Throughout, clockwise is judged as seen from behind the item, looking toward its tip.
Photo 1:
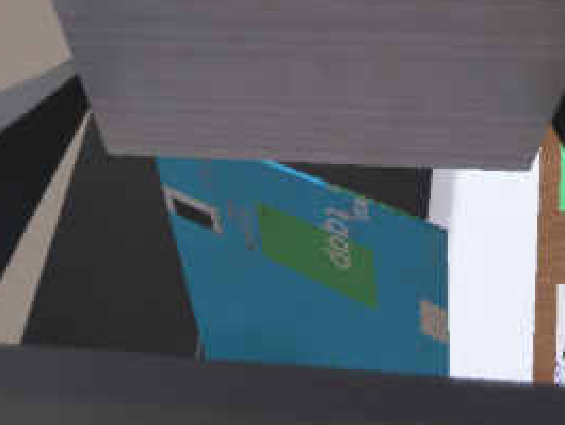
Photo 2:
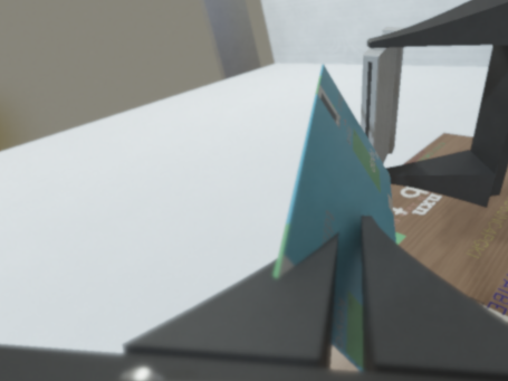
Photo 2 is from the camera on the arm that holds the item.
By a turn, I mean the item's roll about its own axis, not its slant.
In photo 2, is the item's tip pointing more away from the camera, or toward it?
away
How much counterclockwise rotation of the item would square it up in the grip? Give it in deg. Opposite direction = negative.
-29
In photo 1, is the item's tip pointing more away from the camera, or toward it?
toward
